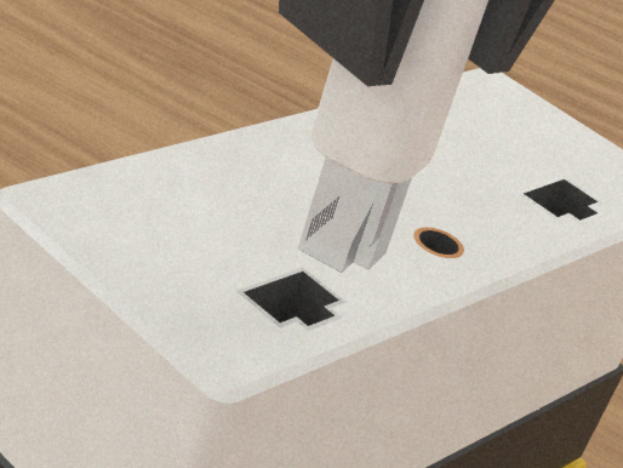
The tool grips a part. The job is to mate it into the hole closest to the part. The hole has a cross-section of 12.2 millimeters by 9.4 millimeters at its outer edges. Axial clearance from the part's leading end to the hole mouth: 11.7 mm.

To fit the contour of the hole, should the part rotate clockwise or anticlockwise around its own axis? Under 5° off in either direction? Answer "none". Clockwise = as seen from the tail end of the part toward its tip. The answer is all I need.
Clockwise
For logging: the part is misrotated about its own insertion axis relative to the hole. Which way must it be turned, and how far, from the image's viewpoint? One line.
clockwise 15 degrees
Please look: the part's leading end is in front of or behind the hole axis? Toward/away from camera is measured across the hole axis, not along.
In front
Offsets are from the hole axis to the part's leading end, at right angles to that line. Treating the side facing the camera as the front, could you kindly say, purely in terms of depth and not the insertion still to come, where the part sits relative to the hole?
In front of it
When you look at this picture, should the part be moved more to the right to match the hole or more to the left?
left
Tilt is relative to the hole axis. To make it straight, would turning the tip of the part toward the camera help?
Yes
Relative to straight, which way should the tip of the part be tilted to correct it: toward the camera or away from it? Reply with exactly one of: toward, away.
toward
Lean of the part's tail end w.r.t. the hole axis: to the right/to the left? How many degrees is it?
Left, 2°
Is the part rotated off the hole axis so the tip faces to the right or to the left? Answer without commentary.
Right
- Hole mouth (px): (291, 296)
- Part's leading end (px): (340, 243)
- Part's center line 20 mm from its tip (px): (381, 115)
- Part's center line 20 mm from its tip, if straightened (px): (388, 112)
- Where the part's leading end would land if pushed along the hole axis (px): (313, 314)
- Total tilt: 4°
